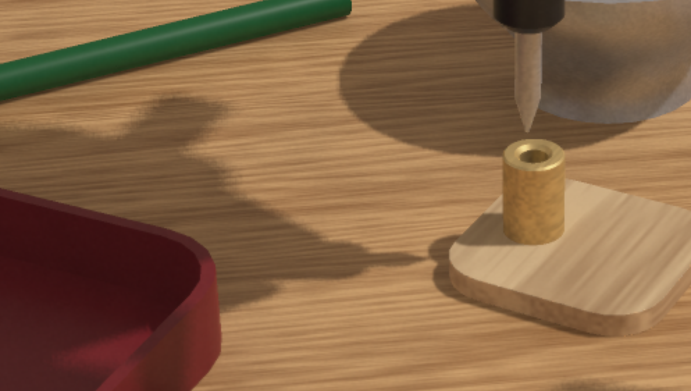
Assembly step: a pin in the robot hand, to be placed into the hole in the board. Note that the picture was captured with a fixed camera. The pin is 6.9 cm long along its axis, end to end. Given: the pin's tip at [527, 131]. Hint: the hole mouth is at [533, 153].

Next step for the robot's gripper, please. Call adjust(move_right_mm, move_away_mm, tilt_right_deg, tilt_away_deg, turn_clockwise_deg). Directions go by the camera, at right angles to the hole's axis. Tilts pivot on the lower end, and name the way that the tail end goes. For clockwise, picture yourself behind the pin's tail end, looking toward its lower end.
adjust(1.2, 2.8, -1, 0, 0)
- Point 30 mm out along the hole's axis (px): [533, 8]
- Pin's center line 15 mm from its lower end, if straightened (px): [527, 59]
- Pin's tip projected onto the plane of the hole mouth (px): [527, 161]
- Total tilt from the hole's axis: 1°
